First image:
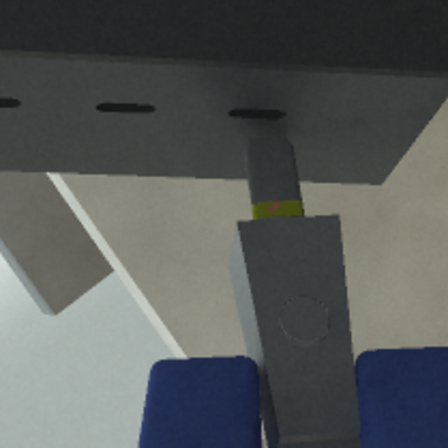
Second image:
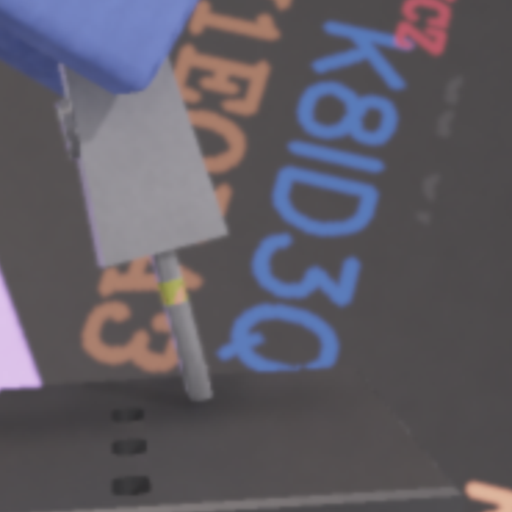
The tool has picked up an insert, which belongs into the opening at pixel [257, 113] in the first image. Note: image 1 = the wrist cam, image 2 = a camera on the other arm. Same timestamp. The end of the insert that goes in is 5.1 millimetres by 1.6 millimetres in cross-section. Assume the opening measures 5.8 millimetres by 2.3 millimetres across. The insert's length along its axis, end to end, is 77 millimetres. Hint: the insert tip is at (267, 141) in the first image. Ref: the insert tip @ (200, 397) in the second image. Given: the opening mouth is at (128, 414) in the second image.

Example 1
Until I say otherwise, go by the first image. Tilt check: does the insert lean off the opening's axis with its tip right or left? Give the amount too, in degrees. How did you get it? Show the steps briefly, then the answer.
Tip at (267, 141)
30 mm back along its center line: (312, 426)
If it were straight, that would be at (277, 445)
The difference has a component of 34.8 px right
At about 11.02 px/mm, that's 34.8 / 11.02 = 3.2 mm
Its rear end leans asin(3.2 / 30) = 6° that way, so its tip points left
=> 6° left

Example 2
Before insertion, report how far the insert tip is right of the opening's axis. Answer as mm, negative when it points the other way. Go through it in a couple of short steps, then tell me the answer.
Tip at (267, 141), opening at (257, 113)
Gap along the axis ≈ 0.6 mm
Pushed straight in, it lands at (266, 135)
Its miss has a component of 8.5 px right
Scale that way ≈ 10.18 px/mm
Offset = 8.5 / 10.18 = 0.8 mm
=> 0.8

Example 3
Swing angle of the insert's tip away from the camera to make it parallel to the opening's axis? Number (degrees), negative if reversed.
-10

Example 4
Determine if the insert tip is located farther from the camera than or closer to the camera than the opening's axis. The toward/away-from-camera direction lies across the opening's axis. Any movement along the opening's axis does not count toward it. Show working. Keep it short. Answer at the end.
The first image: tip at (267, 141), opening at (257, 113)
The second image: tip at (200, 397), opening at (128, 414)
Let g be the gap along the axis, d the offset away from the first image's camera, and s the offset to the right in the first image
s ≈ 0.8 mm
In the first image it looks 2.7 mm out along the axis: 0.93 g + 0.38 d = 2.7
In the second image it looks 5.5 mm across the axis (right is positive): 0.98 d - 0.19 s = 5.5
Solving: g = 0.5 mm, d = 5.8 mm
=> Farther

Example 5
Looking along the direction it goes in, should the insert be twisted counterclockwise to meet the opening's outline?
No.

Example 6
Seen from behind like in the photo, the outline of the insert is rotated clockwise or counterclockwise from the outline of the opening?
counterclockwise
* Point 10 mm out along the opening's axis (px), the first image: (260, 212)
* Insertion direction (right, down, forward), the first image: [-0.02, -0.92, 0.39]
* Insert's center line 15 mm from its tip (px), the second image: (148, 202)
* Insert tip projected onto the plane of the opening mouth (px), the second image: (201, 405)
